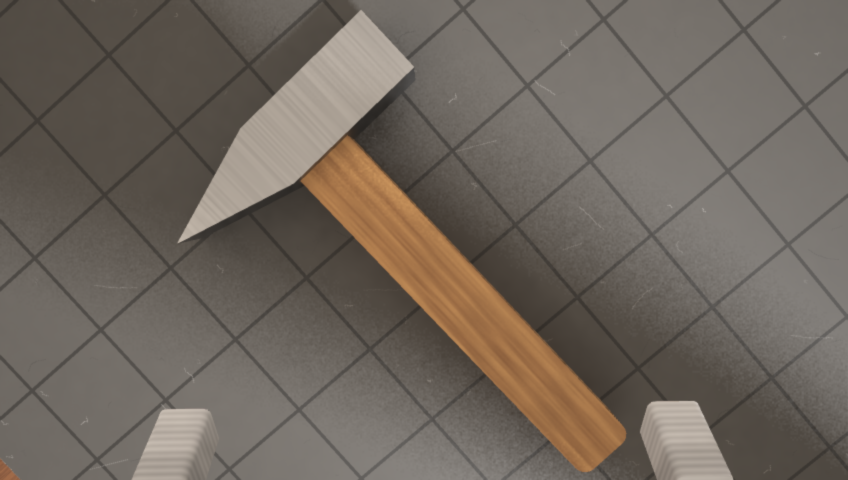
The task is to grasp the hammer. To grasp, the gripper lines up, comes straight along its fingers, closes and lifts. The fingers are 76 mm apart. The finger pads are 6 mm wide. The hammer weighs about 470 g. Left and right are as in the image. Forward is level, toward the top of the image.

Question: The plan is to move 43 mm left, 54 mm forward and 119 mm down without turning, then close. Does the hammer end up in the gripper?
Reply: No

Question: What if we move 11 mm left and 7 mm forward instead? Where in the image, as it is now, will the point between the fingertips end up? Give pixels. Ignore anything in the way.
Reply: [367, 380]

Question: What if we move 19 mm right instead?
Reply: [538, 420]
